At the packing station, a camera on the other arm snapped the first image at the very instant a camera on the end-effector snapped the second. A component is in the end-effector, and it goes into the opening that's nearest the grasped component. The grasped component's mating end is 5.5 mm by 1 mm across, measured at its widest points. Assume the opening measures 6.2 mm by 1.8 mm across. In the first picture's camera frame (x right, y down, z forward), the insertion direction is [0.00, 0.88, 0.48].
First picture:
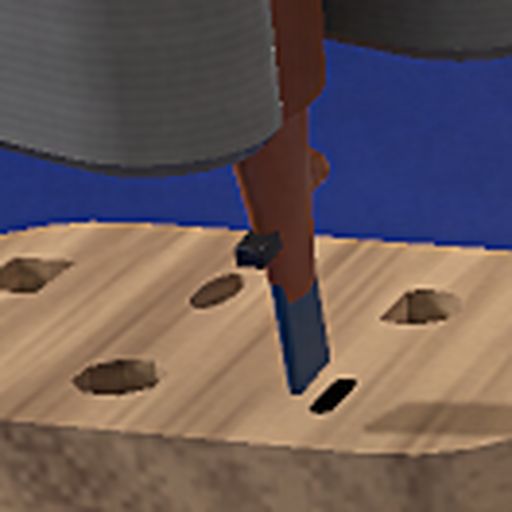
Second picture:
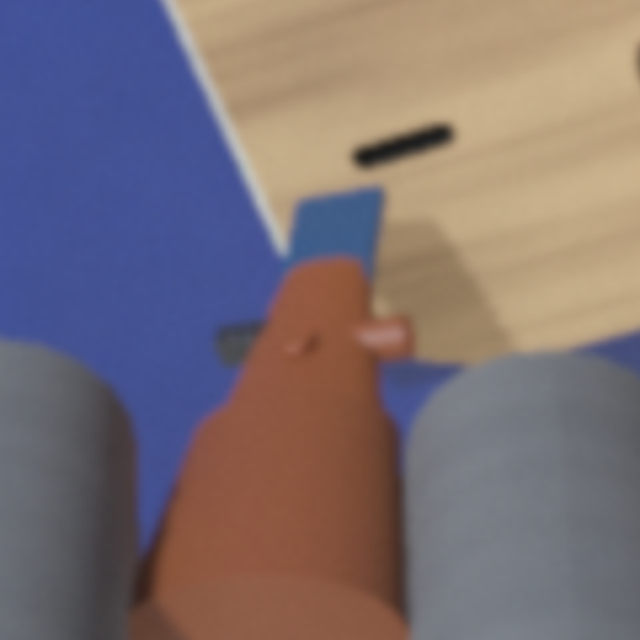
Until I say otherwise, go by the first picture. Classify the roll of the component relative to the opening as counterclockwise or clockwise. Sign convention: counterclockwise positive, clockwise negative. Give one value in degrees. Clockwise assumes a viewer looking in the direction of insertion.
-3

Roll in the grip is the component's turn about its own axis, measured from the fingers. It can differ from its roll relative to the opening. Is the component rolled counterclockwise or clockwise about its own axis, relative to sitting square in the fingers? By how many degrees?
18° counterclockwise

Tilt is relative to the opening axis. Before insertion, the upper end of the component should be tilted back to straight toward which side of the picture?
Right

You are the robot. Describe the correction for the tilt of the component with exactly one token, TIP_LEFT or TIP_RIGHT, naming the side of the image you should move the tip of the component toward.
TIP_LEFT

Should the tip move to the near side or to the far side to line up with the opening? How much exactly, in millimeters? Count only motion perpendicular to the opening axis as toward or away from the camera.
3.5 mm to the far side

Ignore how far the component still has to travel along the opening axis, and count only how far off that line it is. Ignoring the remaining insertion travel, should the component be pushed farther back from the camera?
Yes.

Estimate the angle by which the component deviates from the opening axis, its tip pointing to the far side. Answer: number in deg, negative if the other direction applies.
6
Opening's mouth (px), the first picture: (333, 395)
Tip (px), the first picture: (310, 376)
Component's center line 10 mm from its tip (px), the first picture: (287, 243)
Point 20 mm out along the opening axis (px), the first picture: (305, 117)
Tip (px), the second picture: (341, 198)
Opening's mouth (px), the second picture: (403, 146)
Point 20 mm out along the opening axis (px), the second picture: (410, 369)
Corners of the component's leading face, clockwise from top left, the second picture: (293, 198), (384, 182), (389, 197), (298, 213)
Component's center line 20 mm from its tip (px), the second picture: (296, 436)
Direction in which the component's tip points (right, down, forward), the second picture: [0.14, -0.70, 0.70]
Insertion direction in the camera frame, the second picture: [0.02, -0.68, 0.74]
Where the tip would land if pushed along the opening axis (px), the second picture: (341, 166)
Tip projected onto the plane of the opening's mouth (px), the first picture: (314, 417)

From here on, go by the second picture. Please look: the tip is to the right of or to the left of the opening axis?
Left

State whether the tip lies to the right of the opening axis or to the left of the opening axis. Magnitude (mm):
3.5 mm left

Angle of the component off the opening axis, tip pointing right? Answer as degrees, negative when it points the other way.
7

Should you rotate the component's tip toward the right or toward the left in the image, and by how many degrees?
Toward the left, 7°

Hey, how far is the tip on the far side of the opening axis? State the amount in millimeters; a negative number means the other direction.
1.3

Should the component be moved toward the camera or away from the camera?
toward the camera
